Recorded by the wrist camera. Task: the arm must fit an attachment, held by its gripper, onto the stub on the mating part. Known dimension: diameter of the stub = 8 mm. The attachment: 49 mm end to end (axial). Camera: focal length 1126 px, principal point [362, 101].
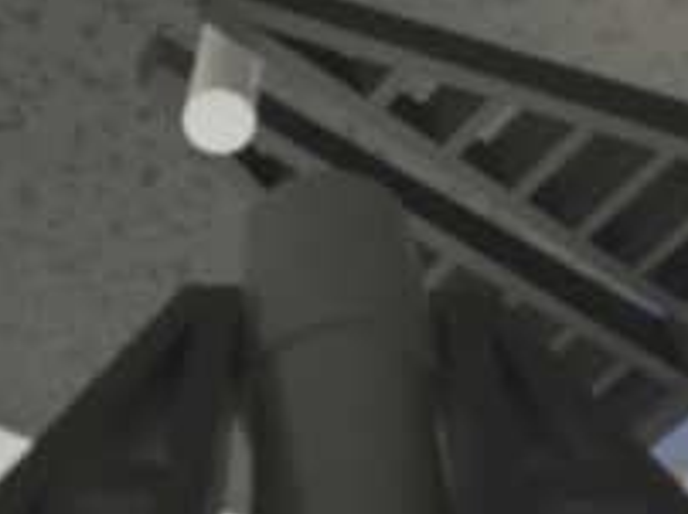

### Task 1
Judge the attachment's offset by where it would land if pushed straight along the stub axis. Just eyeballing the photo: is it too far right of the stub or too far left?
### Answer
It's too far right.
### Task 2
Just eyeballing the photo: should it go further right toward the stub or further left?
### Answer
It should go further left.
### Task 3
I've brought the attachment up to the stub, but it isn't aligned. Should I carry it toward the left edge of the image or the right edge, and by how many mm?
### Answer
The left edge, 12.3 mm
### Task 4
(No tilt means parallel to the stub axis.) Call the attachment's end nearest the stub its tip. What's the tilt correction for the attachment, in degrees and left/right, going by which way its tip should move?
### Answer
2.0° right
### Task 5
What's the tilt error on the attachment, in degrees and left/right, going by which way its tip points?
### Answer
2.0° left
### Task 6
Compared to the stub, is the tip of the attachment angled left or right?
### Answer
Left.
